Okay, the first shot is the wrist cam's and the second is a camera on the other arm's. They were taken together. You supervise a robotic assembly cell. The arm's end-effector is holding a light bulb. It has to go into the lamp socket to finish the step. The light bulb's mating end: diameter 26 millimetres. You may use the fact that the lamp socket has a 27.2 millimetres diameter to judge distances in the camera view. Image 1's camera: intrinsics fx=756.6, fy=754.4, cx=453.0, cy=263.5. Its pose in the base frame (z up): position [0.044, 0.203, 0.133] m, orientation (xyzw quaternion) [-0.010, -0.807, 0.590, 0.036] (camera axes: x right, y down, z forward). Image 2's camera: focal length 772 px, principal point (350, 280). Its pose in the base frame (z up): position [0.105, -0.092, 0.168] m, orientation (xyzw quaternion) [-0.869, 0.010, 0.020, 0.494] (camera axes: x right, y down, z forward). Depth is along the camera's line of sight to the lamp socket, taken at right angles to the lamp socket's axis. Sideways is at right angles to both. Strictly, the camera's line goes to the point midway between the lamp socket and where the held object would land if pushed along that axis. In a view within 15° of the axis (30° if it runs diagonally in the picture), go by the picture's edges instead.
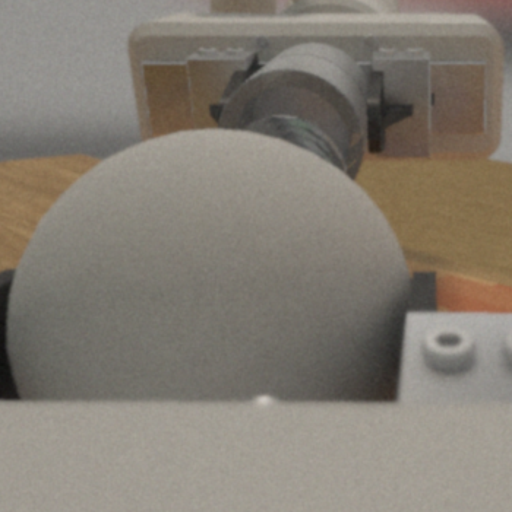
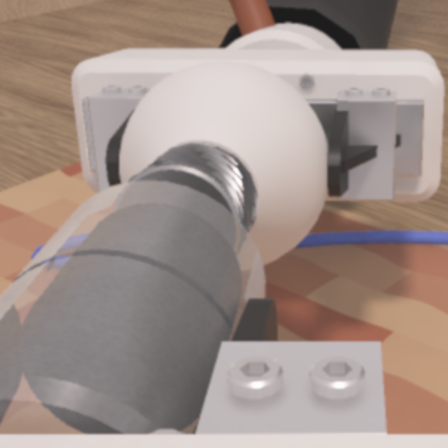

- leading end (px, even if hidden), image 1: (287, 171)
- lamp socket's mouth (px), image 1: (291, 143)
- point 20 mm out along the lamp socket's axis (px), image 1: (278, 164)
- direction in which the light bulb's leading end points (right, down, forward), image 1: [-0.04, -0.48, 0.88]
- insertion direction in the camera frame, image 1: [-0.06, -0.38, 0.92]
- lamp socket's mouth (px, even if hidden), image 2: (161, 279)
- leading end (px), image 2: (175, 229)
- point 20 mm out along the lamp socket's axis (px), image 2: (184, 233)
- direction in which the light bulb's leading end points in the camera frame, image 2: [-0.02, 0.34, -0.94]
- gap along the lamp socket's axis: 23.4 mm
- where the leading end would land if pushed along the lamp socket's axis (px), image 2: (147, 282)
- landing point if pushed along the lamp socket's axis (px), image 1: (301, 145)
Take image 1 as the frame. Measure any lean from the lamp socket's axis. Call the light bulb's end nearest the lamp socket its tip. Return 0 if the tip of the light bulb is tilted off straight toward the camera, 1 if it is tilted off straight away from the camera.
0
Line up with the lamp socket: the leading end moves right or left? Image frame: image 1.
left
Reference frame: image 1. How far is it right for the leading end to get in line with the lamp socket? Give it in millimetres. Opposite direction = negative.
-2.3
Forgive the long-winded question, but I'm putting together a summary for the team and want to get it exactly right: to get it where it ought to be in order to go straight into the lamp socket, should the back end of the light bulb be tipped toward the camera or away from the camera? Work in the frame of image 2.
Toward
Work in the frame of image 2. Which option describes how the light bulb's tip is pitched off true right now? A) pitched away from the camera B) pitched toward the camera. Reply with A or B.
B
